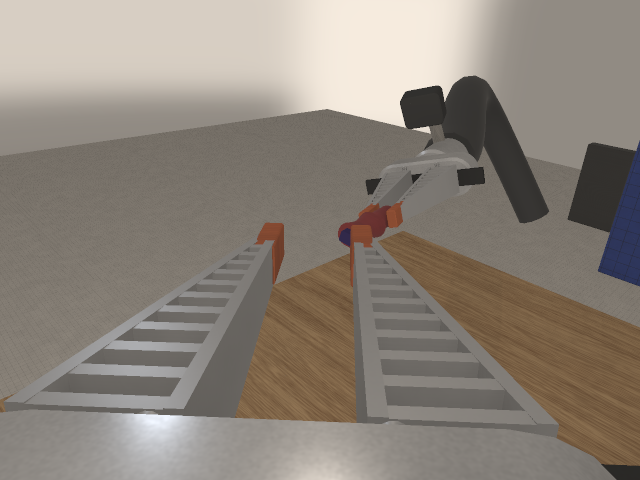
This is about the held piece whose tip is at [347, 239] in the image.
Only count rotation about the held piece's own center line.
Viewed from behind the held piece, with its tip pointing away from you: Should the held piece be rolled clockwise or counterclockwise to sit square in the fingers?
Clockwise
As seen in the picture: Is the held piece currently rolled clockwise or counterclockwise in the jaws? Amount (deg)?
30 deg clockwise
